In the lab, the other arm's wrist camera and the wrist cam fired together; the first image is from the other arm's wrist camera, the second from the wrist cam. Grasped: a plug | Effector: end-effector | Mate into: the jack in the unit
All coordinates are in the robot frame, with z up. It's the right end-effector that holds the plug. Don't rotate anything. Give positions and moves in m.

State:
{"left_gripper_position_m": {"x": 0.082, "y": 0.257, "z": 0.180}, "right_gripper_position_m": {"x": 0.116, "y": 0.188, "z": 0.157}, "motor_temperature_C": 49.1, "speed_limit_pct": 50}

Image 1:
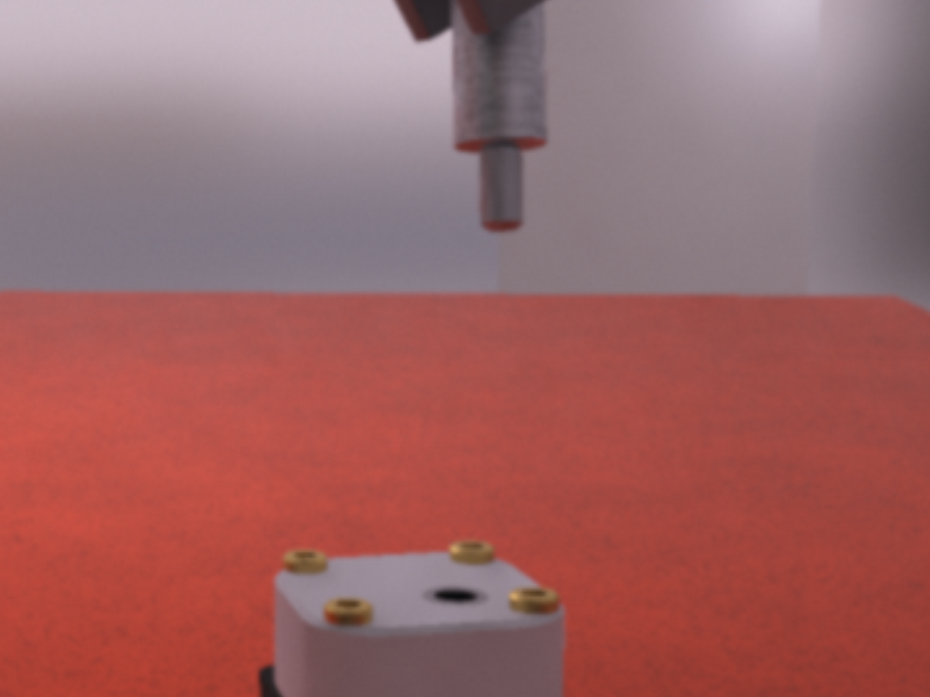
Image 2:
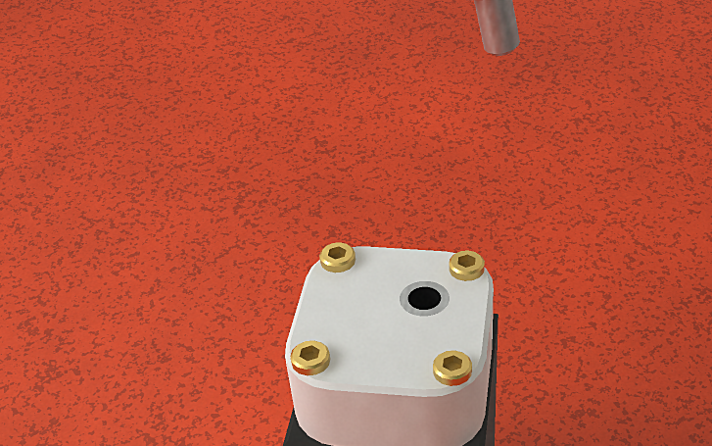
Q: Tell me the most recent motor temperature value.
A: 49.1 C
